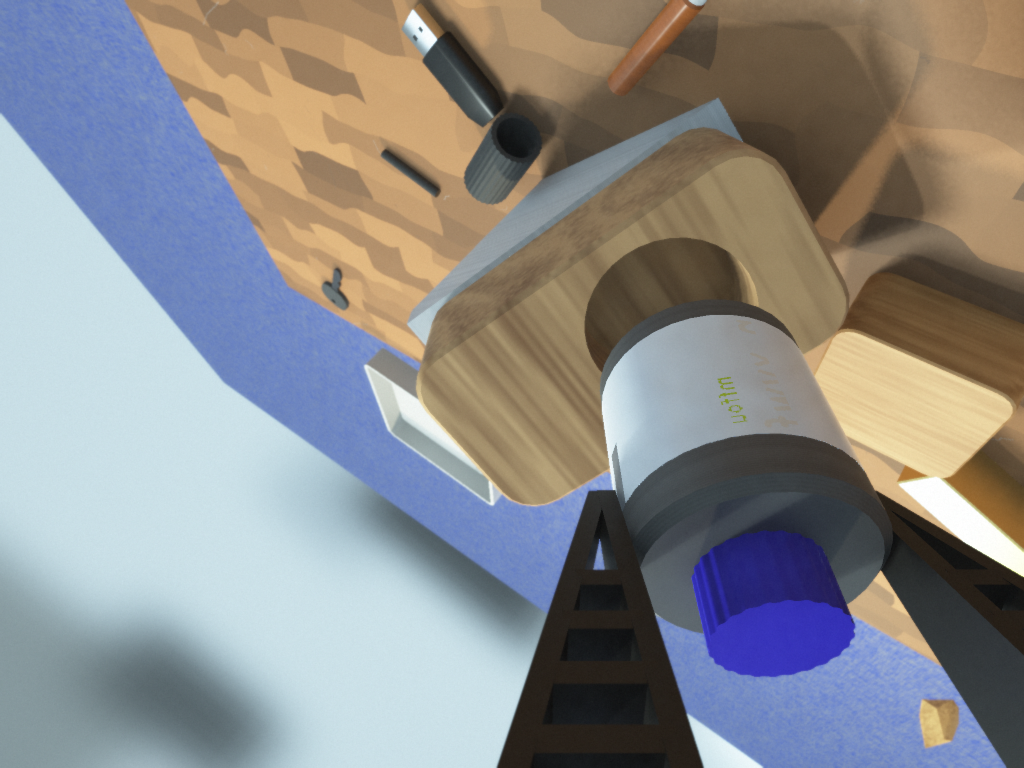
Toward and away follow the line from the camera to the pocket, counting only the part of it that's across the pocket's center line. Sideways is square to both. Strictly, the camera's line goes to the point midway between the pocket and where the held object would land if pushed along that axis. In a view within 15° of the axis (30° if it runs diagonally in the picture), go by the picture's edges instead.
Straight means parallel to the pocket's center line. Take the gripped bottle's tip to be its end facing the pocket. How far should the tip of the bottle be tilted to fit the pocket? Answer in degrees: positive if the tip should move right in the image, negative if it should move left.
-6°

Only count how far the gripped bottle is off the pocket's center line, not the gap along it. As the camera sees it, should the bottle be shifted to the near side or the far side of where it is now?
the near side

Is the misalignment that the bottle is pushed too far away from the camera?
Yes

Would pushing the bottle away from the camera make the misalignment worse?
Yes

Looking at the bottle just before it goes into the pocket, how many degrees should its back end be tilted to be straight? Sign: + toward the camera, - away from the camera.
+10°

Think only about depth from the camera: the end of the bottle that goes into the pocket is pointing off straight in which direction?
Toward the camera

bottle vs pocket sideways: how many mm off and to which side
0.7 mm, left

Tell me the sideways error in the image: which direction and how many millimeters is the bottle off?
Left, 0.7 mm
